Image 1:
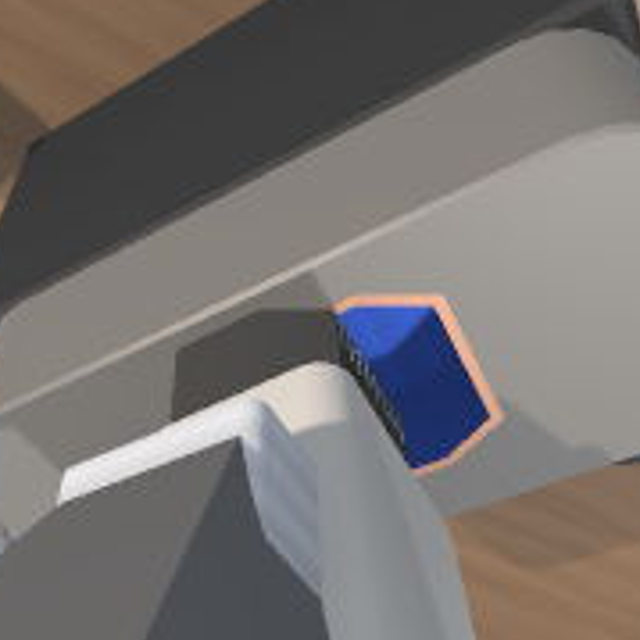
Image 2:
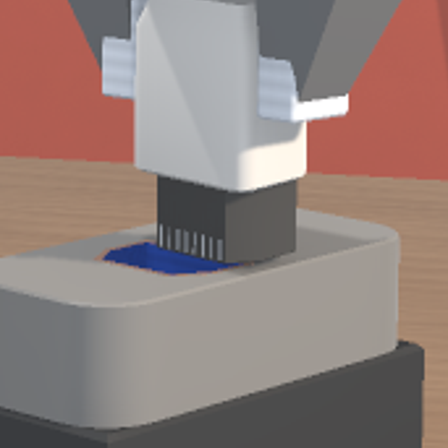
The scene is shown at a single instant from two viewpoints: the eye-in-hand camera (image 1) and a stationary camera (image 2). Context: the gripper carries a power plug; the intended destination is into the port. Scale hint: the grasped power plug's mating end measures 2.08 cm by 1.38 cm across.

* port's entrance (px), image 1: (390, 393)
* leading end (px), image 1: (300, 396)
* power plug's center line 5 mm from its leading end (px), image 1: (303, 432)
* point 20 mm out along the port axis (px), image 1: (416, 563)
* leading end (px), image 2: (218, 248)
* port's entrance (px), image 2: (166, 259)
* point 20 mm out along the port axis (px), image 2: (168, 137)
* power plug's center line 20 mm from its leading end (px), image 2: (220, 127)
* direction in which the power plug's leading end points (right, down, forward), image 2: [-0.01, 0.99, 0.13]
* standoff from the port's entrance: 1.6 mm
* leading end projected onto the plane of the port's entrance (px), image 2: (218, 257)
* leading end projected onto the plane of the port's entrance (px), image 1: (299, 384)
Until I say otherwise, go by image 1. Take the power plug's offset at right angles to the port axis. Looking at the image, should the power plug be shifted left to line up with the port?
No
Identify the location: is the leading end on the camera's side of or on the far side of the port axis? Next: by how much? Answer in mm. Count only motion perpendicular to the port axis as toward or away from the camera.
2.3 mm to the camera's side
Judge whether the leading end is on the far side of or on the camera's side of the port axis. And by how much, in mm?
2.3 mm to the camera's side
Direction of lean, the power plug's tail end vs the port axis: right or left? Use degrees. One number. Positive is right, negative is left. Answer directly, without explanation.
1.2
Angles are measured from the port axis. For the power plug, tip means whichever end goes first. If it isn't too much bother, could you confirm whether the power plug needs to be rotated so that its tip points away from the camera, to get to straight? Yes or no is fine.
No
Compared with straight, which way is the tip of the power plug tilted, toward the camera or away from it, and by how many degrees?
Away from the camera, 1.9°
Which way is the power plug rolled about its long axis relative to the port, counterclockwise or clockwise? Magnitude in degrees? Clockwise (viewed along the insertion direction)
0.0°
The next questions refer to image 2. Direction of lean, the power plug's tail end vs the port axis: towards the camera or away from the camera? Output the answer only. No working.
towards
